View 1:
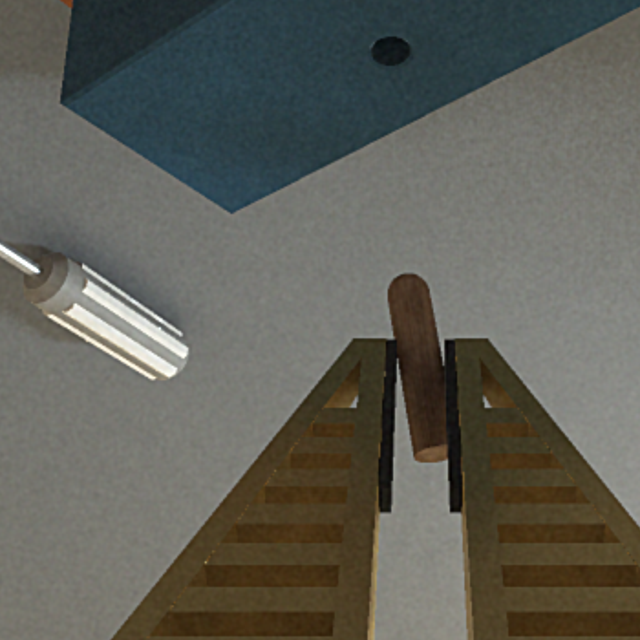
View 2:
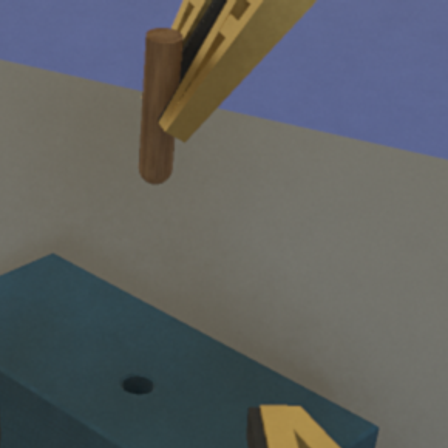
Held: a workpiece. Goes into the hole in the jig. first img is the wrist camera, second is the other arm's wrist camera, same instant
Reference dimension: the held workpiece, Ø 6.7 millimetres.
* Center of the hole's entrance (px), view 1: (390, 53)
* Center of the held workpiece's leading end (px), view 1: (405, 276)
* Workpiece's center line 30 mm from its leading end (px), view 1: (436, 453)
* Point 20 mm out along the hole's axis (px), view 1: (397, 141)
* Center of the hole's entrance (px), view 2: (138, 383)
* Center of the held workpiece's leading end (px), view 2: (154, 182)
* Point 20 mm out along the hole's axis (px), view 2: (143, 304)
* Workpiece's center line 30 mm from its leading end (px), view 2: (164, 35)
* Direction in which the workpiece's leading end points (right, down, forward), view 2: [-0.04, 0.75, 0.66]
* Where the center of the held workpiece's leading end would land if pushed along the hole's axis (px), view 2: (141, 382)
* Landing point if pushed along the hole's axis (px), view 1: (388, 50)
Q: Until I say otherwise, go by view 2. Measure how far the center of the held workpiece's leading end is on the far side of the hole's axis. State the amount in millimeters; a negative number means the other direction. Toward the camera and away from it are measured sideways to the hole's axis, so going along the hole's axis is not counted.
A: 0.5
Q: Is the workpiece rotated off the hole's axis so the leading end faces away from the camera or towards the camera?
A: Away
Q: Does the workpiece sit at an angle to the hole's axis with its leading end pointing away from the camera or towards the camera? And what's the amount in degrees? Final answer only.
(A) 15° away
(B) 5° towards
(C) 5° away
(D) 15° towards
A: C
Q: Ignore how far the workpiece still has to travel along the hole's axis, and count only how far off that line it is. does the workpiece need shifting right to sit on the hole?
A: no
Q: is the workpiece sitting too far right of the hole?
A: yes
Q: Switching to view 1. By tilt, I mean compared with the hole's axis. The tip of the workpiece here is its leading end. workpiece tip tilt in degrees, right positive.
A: -5
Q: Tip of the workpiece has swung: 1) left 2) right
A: 1
